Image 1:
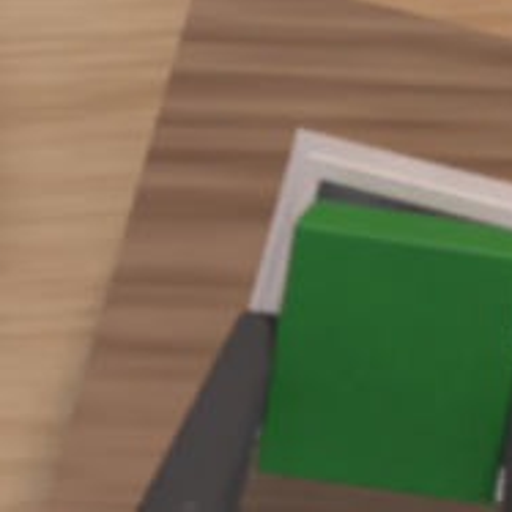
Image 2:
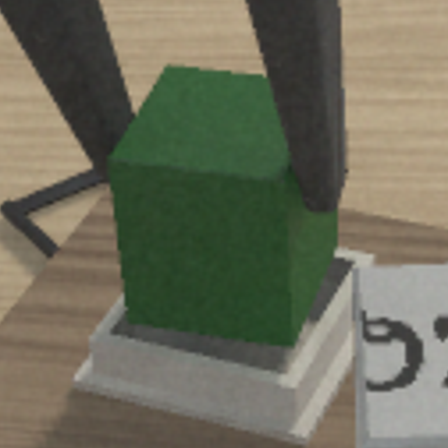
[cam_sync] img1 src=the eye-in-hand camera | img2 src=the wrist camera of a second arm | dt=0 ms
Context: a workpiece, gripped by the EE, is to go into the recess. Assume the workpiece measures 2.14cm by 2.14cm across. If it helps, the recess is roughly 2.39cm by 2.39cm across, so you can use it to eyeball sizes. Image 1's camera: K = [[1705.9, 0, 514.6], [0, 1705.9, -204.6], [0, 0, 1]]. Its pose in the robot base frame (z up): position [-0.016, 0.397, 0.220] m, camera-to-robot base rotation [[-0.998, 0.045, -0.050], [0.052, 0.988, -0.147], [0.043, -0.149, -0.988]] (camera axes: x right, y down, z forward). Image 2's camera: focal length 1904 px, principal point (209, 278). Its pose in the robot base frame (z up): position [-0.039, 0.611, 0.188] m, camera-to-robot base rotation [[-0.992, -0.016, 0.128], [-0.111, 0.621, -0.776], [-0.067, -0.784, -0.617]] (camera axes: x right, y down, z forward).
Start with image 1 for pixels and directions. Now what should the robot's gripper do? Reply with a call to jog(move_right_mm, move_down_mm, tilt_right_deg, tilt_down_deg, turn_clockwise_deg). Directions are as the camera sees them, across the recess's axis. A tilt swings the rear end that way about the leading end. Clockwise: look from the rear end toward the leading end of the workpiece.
jog(-0.1, 0.4, 0, 0, 6)
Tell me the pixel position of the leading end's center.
(401, 319)
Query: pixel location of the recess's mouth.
(400, 321)
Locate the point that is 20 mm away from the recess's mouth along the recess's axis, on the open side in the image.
(395, 355)
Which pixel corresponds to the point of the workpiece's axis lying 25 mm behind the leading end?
(394, 363)
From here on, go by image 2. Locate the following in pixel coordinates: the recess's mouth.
(234, 296)
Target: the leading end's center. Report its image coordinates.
(235, 284)
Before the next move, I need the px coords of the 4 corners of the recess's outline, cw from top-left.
(187, 225), (356, 260), (286, 375), (108, 333)
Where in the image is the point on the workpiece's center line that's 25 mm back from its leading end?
(222, 120)
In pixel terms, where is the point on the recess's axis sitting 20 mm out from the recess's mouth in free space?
(224, 167)
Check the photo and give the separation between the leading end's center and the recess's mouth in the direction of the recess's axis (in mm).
1.5 mm
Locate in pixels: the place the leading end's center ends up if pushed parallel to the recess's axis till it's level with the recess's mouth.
(235, 294)
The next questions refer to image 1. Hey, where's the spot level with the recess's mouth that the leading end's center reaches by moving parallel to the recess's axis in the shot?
(401, 317)
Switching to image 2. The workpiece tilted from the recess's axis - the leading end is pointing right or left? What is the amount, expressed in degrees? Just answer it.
0°
